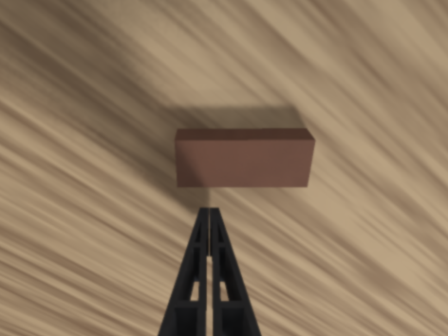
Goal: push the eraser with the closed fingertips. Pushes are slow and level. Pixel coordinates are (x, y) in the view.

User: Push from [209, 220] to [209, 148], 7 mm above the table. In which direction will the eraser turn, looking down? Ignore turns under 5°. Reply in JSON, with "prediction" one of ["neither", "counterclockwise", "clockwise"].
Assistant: {"prediction": "clockwise"}
